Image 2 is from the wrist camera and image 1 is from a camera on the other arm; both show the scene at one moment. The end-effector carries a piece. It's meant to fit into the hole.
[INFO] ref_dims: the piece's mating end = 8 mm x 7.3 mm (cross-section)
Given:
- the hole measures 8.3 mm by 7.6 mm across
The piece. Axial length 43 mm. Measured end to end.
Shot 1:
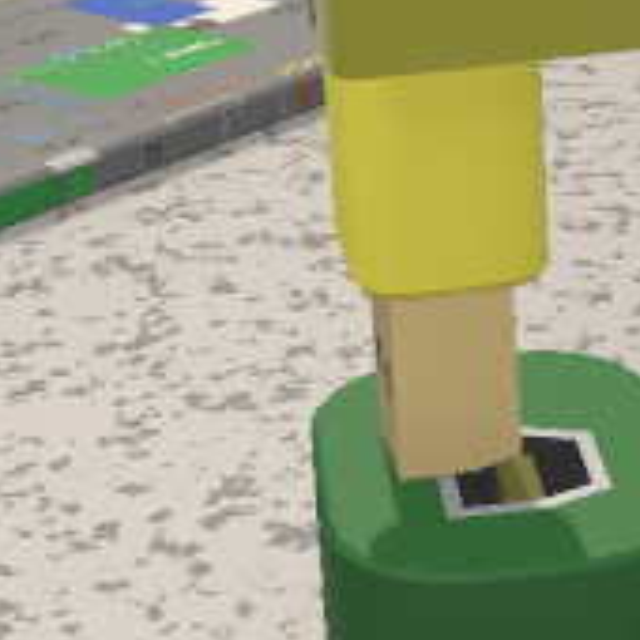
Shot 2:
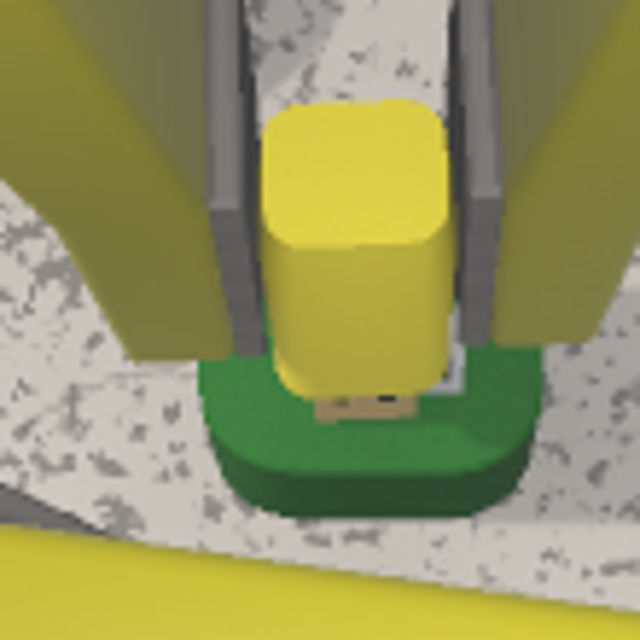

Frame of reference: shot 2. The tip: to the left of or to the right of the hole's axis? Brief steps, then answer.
Tip at (363, 376), hole at (401, 336)
Gap along the axis ≈ 0.4 mm
Pushed straight in, it lands at (363, 378)
Its miss has a component of 38.5 px left
Scale that way ≈ 12.28 px/mm
Offset = 38.5 / 12.28 = 3.1 mm
Answer: left
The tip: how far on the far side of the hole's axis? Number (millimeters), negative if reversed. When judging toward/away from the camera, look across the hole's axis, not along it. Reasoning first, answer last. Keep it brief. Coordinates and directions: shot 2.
Shot 2: tip at (363, 376), hole at (401, 336)
Shot 1: tip at (450, 445), hole at (519, 468)
Let g be the gap along the axis, d the offset away from shot 2's camera, and s the offset to the right in shot 2
s ≈ -3.1 mm
In shot 2 it looks -3.2 mm out along the axis: 0.32 g + 0.95 d + 0.02 s = -3.2
In shot 1 it looks 1.5 mm out along the axis: 0.89 g + 0.07 d - 0.45 s = 1.5
Solving: g = 0.4 mm, d = -3.4 mm
Answer: -3.4
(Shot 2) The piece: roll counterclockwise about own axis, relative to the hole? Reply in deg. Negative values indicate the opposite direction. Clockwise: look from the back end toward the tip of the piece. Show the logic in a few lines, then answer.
Across its tip, its midline runs from (314, 379) to (412, 374)
Matched to the hole, that would run from (314, 376) to (412, 377)
So it's rolled about 4° counterclockwise
Answer: 4
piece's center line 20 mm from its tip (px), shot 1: (432, 122)
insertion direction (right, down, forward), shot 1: [0.04, 0.96, 0.28]
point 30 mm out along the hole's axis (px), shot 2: (402, 200)
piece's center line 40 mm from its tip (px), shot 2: (355, 192)
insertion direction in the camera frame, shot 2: [-0.06, 0.20, 0.98]
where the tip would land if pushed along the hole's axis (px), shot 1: (451, 451)
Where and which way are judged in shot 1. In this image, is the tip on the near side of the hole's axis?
no
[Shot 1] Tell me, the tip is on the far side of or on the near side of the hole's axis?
far side
